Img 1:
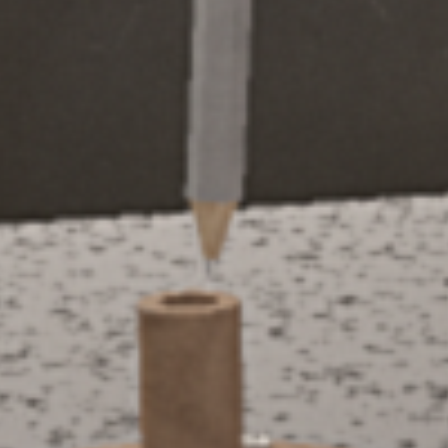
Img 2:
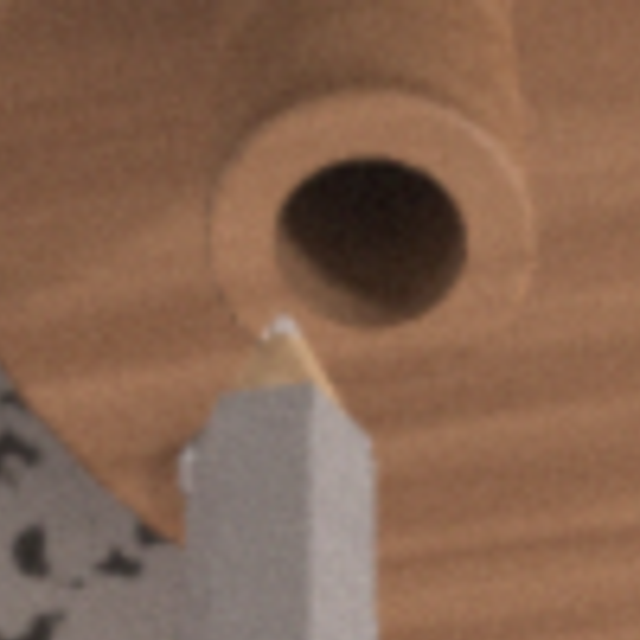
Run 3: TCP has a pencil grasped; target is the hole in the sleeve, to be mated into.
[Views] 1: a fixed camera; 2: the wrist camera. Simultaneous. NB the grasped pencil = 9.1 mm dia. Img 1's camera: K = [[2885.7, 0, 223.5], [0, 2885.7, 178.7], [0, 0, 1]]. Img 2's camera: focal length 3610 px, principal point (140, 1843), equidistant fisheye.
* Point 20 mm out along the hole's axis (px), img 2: (373, 412)
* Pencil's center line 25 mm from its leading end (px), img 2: (278, 583)
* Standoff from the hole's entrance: 5 mm
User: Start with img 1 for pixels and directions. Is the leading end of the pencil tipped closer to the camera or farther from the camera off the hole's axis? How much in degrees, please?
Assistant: Closer, 1 degree
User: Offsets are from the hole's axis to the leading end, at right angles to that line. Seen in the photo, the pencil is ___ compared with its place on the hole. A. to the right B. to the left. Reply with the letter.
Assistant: A
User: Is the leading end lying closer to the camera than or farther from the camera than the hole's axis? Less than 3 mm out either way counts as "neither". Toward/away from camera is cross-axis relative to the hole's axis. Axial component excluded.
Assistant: Closer
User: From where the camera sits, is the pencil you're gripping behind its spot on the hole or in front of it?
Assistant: In front
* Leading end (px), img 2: (282, 323)
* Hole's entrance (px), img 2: (369, 243)
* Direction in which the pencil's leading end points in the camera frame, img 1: [-0.04, 0.99, 0.16]
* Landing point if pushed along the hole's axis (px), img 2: (283, 287)
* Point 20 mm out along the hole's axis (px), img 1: (186, 181)
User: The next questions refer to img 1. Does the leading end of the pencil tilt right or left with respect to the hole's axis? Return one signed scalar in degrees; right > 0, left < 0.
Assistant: -4
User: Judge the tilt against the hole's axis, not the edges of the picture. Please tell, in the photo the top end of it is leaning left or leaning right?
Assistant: right
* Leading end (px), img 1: (210, 278)
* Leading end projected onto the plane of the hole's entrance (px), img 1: (211, 305)
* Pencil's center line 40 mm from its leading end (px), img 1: (221, 35)
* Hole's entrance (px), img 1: (189, 300)
